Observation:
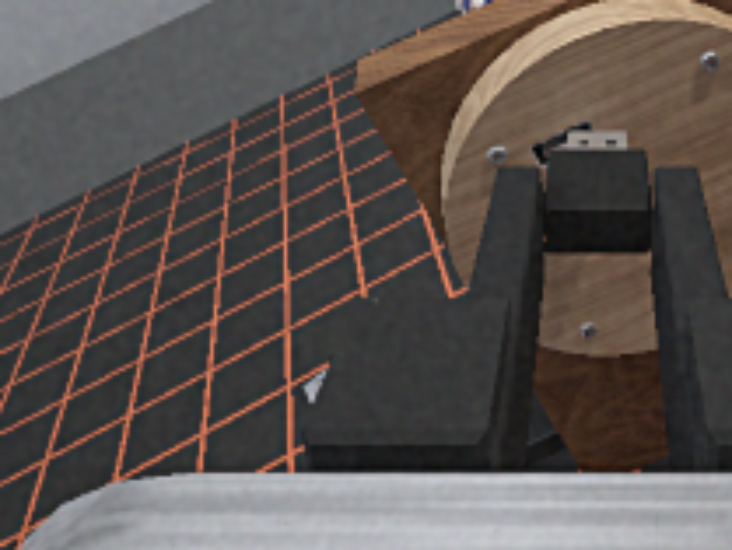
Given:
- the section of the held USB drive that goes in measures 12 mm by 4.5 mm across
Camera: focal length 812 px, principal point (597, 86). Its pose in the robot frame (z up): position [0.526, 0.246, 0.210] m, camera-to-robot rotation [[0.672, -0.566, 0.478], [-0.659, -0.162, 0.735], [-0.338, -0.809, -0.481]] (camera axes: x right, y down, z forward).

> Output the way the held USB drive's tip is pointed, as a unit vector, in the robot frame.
[0.66, 0.74, -0.14]
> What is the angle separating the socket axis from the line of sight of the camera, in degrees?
32 degrees
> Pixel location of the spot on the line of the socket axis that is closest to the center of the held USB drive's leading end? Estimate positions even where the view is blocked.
(567, 151)
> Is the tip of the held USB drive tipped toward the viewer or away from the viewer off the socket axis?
Away
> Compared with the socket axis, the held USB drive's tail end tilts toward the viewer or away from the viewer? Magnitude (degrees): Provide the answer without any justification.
Toward, 8 degrees
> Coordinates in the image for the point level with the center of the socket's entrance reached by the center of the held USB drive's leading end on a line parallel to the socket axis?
(594, 133)
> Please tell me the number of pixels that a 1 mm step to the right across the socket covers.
4.8
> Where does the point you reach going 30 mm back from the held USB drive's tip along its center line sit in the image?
(597, 216)
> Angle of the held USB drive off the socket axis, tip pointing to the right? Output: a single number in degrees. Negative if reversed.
11
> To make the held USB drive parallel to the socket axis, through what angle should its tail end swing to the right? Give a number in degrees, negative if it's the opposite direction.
11
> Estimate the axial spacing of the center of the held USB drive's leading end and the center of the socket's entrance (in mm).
3 mm
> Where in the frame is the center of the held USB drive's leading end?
(597, 140)
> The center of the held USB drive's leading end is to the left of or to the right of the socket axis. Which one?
Right
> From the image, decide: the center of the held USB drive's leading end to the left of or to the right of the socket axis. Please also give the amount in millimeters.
Right, 7 mm
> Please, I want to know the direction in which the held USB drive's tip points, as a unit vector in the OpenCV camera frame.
[0.00, -0.38, 0.93]
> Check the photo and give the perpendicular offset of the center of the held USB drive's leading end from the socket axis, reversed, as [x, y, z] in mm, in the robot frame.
[-5.7, 3.4, 0.4]
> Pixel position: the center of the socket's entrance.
(564, 144)
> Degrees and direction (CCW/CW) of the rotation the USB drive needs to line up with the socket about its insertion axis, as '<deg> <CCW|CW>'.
21 CCW
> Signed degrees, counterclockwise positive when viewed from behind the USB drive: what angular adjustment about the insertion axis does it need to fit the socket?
+21
